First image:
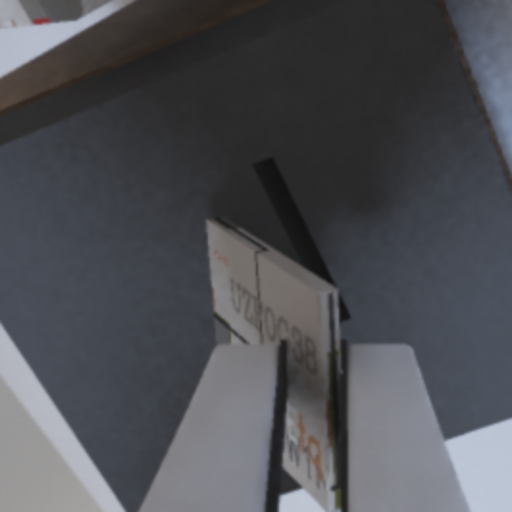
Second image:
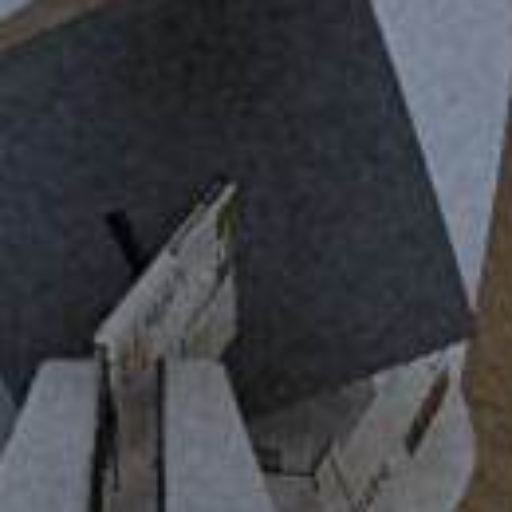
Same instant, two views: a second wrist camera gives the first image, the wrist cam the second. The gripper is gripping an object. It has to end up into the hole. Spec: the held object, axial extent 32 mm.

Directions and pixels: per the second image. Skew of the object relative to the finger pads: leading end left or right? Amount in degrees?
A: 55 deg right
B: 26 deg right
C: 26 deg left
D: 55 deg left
B
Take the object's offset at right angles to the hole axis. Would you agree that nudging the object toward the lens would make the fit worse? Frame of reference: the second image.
Yes
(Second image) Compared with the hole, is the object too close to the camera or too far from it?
Too close
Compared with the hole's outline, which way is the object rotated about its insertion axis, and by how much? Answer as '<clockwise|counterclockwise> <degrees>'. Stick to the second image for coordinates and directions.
clockwise 23
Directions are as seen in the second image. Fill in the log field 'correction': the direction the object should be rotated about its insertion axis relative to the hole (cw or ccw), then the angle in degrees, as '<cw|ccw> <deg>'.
ccw 23
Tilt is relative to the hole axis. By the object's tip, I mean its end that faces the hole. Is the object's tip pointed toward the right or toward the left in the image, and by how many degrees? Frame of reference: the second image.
Toward the right, 27°
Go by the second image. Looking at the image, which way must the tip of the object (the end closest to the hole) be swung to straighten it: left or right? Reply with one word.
left
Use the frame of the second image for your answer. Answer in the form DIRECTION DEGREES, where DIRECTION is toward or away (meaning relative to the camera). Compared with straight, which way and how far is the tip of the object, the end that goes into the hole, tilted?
toward 10
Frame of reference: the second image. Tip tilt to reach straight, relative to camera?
10° away from the camera.
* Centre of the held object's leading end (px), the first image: (221, 311)
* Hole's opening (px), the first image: (303, 244)
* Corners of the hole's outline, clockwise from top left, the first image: (251, 164), (272, 156), (351, 318), (332, 325)
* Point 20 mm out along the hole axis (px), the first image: (298, 327)
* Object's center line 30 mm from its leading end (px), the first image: (325, 398)
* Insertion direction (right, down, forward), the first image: [0.00, -0.46, 0.89]
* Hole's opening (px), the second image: (150, 287)
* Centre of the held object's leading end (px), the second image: (228, 259)
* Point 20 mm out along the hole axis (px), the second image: (149, 366)
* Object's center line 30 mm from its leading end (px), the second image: (120, 411)
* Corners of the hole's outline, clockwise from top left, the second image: (104, 215), (122, 208), (193, 354), (175, 360)
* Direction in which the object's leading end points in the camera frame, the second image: [0.44, -0.56, 0.70]
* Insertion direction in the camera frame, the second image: [0.00, -0.46, 0.89]
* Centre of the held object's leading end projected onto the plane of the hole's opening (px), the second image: (225, 242)
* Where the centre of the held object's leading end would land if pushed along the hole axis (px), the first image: (225, 291)
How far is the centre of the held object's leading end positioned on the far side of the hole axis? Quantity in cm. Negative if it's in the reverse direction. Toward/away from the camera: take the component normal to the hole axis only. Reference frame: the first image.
0.82
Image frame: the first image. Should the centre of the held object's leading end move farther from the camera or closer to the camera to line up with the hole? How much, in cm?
Closer, 0.82 cm
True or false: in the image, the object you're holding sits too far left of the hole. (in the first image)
True
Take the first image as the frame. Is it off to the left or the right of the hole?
left
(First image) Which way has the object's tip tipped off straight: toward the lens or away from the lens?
Away from the lens, by 15°.
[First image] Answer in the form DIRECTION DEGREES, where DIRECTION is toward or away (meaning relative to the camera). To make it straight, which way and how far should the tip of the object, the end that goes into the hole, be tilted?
toward 15
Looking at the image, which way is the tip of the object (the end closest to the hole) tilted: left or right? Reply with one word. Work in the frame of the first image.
left
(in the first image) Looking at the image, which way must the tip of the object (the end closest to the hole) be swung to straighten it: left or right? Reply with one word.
right
